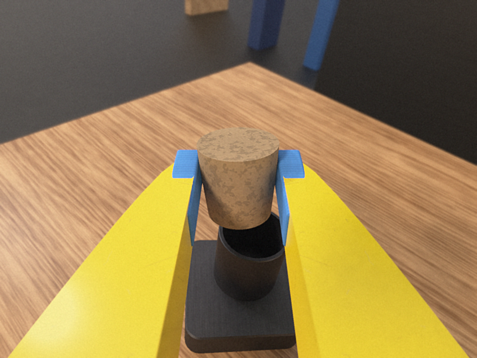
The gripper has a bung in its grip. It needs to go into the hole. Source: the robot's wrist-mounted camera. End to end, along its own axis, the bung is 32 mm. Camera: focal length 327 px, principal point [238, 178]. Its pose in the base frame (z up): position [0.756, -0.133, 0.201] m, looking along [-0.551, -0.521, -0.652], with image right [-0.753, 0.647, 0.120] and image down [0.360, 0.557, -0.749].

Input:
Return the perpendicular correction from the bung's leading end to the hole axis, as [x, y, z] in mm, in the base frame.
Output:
[-8.1, 4.6, 0.0]
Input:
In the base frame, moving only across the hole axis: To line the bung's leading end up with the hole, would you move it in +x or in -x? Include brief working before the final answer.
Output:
Move right ≈ 8.7 mm, along [-0.63, 0.77, 0.00]
Move away from the camera ≈ 3.4 mm, along [-0.77, -0.63, 0.00]
x: 8.7 × -0.63 + 3.4 × -0.77 = -8.1 mm
Answer: -x
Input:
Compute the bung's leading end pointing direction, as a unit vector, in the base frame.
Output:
[0.01, 0.23, -0.97]
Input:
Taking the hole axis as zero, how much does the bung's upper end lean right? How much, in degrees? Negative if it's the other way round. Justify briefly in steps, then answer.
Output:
Leading end at [239, 209]
30 mm back along its center line: [237, 146]
If it were straight, that would be at [249, 154]
The difference has a component of 13.2 px left
At about 2.6 px/mm, that's 13.2 / 2.6 = 5.1 mm
Its upper end leans asin(5.1 / 30) = 10° that way, so its leading end points right
Answer: -10
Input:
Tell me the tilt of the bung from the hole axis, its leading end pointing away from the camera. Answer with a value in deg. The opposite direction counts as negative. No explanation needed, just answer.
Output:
-9
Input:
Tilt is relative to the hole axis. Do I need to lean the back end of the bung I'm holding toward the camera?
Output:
Yes.
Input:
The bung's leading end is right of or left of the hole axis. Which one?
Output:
Left
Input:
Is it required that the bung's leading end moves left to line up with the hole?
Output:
No
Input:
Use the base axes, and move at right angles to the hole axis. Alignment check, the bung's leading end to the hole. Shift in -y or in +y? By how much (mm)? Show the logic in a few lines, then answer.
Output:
Move right ≈ 8.7 mm, along [-0.63, 0.77, 0.00]
Move away from the camera ≈ 3.4 mm, along [-0.77, -0.63, 0.00]
y: 8.7 × 0.77 + 3.4 × -0.63 = 4.6 mm
Answer: +y, 4.6 mm
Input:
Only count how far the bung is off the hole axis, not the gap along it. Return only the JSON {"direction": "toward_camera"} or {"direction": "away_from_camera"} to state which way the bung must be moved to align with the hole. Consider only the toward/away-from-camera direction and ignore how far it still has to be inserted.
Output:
{"direction": "away_from_camera"}
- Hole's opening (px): [254, 231]
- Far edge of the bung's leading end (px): [244, 192]
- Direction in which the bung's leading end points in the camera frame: [0.02, 0.86, 0.51]
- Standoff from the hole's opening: 16.0 mm
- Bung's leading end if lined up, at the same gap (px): [260, 208]
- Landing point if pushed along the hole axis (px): [235, 232]
